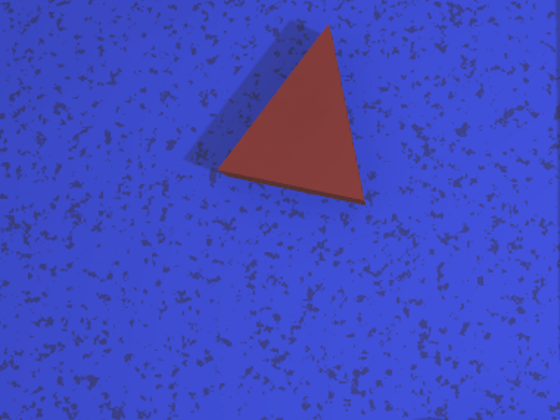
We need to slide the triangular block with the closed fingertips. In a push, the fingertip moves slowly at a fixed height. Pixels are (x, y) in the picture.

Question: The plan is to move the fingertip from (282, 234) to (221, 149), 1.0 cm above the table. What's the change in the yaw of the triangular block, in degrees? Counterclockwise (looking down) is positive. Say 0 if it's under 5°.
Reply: -33

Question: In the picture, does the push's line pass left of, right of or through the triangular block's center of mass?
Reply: Left of it

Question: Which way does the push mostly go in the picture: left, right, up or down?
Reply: up
